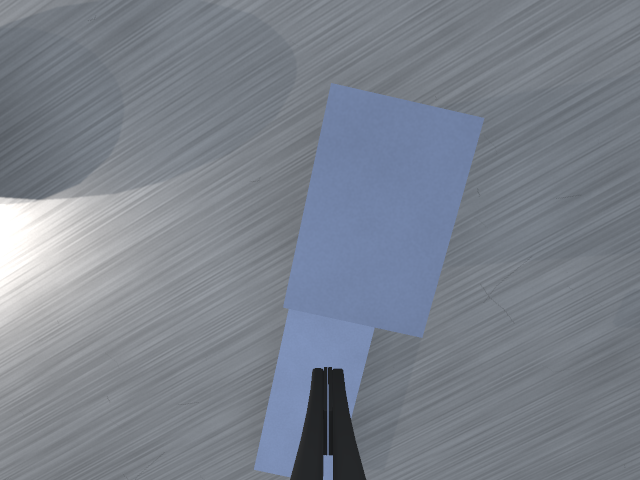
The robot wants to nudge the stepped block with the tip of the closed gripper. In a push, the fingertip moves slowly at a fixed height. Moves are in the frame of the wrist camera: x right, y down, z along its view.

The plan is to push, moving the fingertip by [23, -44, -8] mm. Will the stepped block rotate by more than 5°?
Yes

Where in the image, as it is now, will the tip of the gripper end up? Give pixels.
[409, 246]
